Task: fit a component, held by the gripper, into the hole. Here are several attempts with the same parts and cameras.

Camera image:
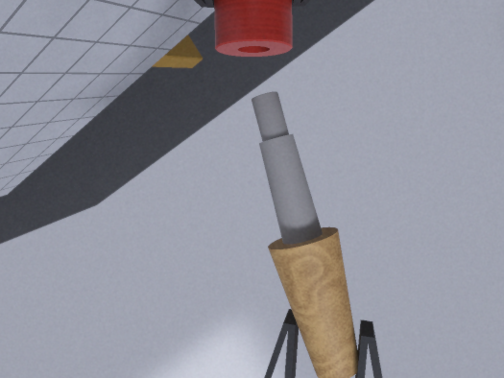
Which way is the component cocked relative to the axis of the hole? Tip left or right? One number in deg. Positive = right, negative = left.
-14.4

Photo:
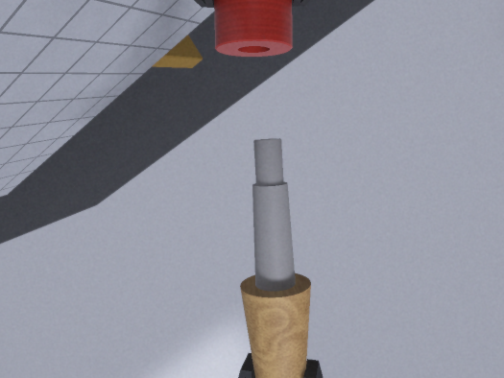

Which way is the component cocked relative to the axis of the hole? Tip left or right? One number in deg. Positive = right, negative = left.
-2.5

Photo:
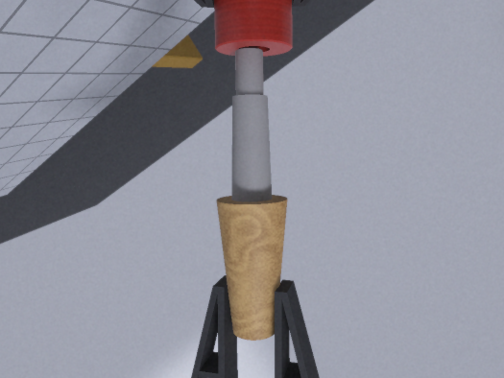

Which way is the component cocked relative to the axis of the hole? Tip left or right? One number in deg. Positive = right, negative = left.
-0.3

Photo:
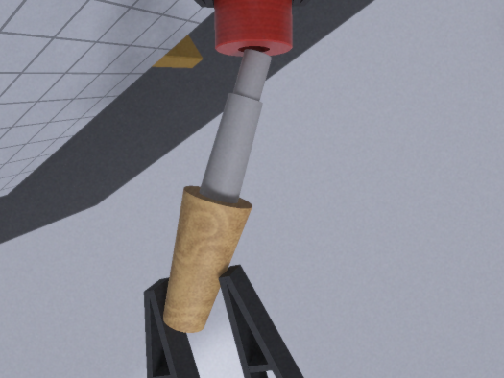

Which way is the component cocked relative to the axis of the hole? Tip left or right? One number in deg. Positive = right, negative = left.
+16.7

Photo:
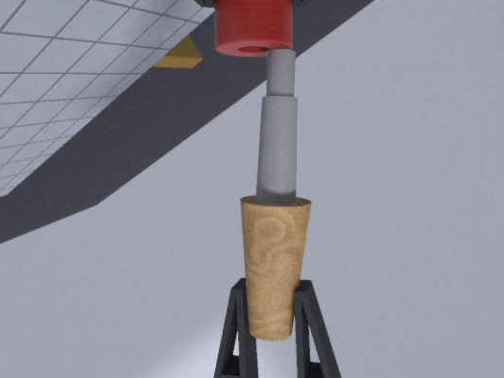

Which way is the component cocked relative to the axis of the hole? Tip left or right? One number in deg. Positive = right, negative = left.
+2.9

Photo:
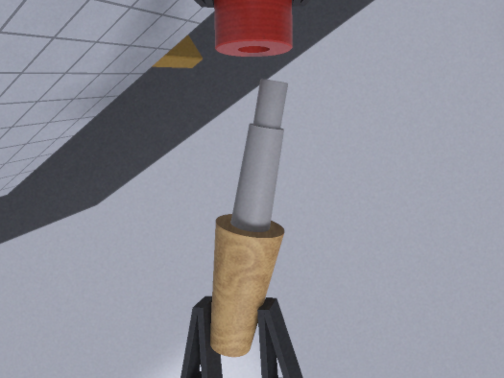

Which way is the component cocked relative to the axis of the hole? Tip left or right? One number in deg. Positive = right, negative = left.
+10.2

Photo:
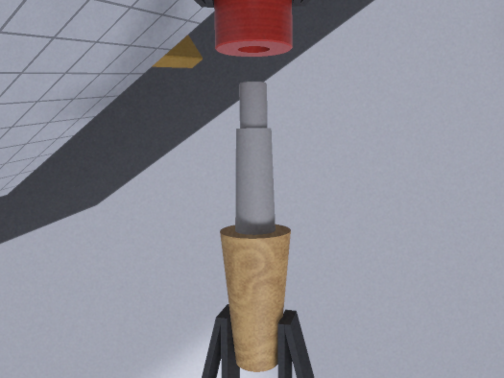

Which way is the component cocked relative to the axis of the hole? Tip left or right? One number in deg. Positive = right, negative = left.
-0.1

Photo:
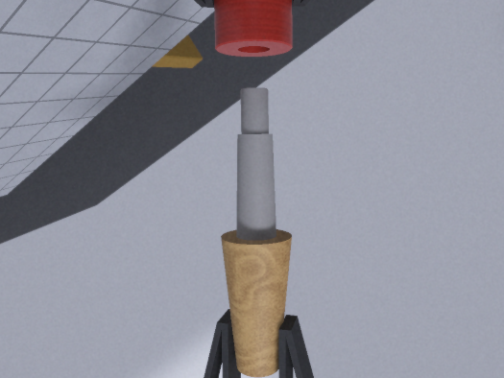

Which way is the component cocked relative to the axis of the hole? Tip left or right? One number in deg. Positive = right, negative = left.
0.0
